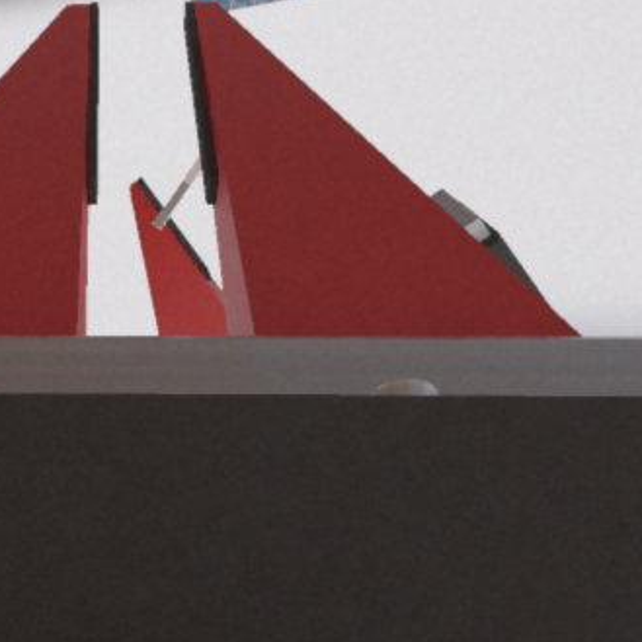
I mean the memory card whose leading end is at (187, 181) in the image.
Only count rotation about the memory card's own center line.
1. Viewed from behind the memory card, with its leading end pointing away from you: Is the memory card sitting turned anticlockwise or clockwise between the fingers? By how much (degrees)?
20° clockwise
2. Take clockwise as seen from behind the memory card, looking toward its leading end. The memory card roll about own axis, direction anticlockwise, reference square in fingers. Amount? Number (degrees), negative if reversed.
-20
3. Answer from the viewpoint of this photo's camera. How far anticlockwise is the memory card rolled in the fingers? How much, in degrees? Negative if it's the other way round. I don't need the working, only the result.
20
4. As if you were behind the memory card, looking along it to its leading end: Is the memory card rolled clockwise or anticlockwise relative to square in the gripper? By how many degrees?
20° clockwise
